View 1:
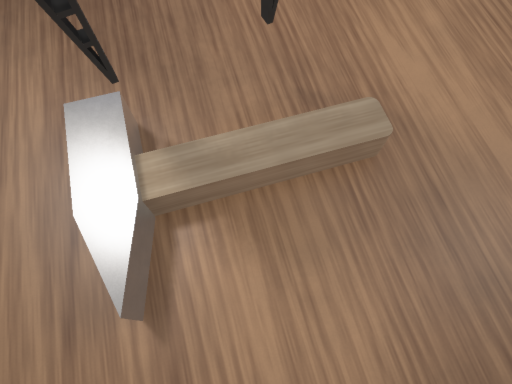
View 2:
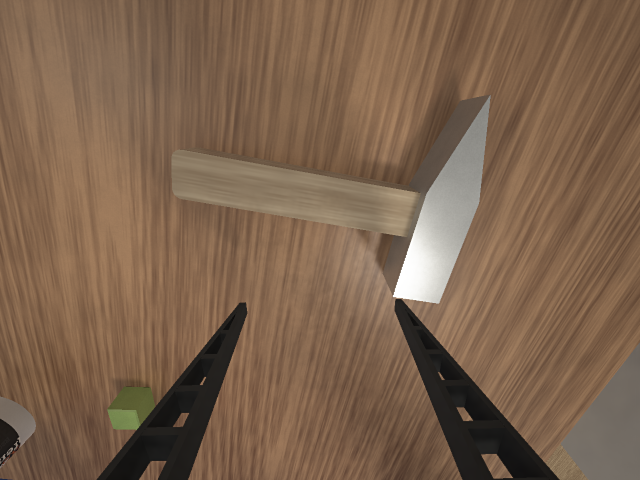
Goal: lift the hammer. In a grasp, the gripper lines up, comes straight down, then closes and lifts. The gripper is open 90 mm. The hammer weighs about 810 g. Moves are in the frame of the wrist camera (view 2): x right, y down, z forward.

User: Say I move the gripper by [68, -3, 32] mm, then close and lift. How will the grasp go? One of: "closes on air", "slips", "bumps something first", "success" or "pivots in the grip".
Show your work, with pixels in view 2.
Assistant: Open fingertips: [352, 293] and [476, 290]
Their height above the table: 15 mm
Way in: clear.
The fingers overlap it by 16 mm from their tips.
They meet a corner or a slope.
That's too steep for friction to hold.
Answer: slips

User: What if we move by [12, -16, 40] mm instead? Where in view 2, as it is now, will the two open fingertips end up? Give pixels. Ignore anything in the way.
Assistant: [276, 273] and [395, 271]
